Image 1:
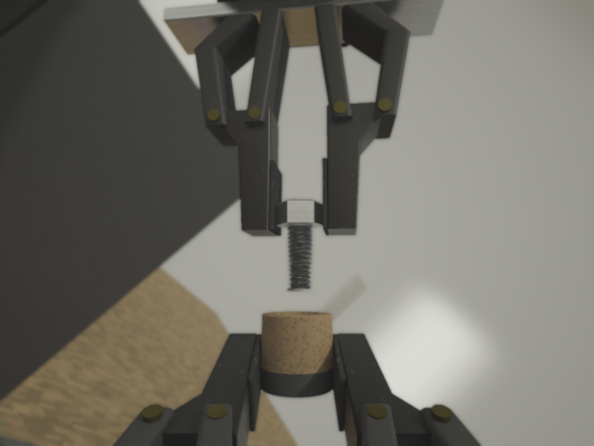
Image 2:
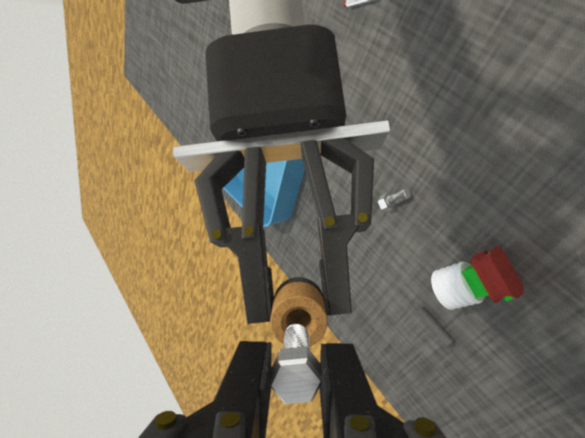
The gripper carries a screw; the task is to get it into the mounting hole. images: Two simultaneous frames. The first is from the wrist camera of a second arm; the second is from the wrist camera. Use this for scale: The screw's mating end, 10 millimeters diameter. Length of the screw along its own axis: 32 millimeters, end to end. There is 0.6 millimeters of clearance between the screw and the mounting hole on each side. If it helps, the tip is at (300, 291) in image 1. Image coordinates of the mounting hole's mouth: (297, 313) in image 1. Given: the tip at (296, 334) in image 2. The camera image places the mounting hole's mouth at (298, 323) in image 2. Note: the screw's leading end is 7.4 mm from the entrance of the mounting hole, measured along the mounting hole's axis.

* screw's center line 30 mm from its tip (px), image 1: (300, 207)
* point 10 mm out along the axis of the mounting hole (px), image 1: (297, 283)
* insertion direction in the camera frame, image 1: [0.00, 0.99, -0.17]
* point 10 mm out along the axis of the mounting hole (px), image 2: (298, 334)
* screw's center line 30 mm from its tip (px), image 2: (295, 380)
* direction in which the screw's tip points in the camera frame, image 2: [0.02, -0.18, 0.98]
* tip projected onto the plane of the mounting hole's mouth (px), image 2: (296, 326)
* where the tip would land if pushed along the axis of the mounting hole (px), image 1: (300, 313)
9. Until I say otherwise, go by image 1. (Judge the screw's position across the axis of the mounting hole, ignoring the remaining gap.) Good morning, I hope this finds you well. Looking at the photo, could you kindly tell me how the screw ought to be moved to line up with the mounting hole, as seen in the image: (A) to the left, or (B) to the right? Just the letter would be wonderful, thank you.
A
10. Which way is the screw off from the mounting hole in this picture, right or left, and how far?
Right, 1.1 mm
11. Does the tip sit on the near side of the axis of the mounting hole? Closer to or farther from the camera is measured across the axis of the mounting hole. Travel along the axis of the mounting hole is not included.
no
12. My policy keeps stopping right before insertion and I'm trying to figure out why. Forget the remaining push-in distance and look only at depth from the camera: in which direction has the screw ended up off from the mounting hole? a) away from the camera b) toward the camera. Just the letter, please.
a
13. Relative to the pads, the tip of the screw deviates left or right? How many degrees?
0 degrees
